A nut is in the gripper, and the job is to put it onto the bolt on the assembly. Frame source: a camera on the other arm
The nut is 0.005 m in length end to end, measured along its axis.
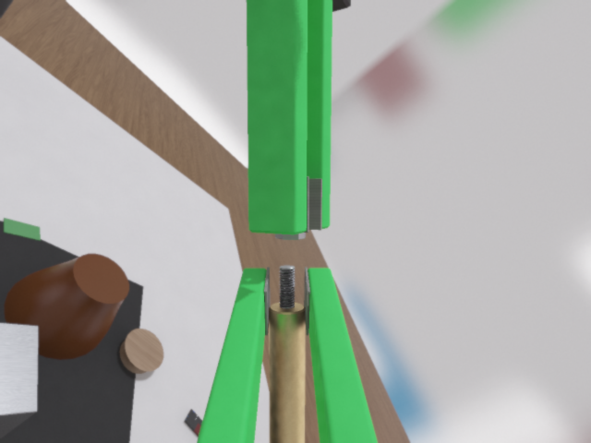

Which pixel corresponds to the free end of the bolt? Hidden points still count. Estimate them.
(287,266)
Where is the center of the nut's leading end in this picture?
(290,238)
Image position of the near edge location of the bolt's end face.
(287,268)
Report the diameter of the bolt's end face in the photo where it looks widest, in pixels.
15 px
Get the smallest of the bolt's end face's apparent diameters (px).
3 px
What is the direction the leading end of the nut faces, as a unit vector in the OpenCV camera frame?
[-0.01, 1.00, 0.08]
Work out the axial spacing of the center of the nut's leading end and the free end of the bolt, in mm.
10.9 mm
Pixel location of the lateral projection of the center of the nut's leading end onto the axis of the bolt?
(287,237)
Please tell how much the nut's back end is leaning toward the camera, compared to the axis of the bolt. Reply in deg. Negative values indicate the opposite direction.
-1
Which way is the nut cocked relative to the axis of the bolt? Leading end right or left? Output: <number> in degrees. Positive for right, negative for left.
0
